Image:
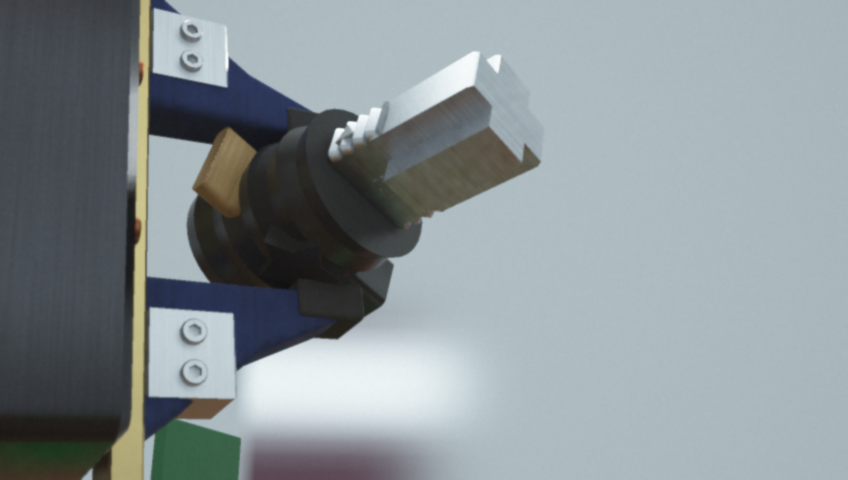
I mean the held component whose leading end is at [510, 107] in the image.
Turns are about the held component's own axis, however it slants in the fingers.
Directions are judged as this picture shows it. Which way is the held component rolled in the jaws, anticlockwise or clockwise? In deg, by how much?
Clockwise, 23.8°

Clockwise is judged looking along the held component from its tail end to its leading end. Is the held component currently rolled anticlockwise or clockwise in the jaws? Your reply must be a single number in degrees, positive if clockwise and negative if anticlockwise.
-23.8
